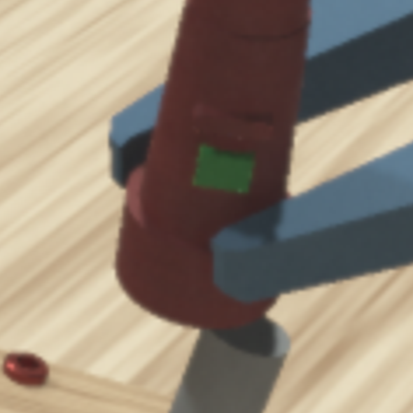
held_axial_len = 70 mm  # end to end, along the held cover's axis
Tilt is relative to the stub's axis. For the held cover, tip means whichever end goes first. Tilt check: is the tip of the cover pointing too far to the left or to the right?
right
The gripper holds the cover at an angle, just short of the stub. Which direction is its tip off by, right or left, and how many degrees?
Right, 8 degrees
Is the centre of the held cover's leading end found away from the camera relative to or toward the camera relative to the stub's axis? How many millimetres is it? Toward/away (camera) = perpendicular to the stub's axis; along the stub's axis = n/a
Away, 3.0 mm
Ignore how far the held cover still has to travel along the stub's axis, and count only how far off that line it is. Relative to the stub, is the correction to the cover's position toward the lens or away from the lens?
Toward the lens
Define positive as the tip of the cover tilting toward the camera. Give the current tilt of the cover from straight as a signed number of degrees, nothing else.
-12
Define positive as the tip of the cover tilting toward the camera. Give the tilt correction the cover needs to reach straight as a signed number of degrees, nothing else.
12
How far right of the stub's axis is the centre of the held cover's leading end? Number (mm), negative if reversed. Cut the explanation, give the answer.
-8.4
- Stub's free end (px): [248, 330]
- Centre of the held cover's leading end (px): [197, 276]
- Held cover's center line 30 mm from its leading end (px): [235, 73]
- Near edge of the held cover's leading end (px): [179, 327]
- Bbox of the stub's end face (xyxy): [206, 305, 291, 356]
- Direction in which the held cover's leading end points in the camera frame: [-0.13, 0.70, 0.70]
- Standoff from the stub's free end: 3.0 mm
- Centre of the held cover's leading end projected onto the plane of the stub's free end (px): [190, 296]
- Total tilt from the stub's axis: 14 degrees
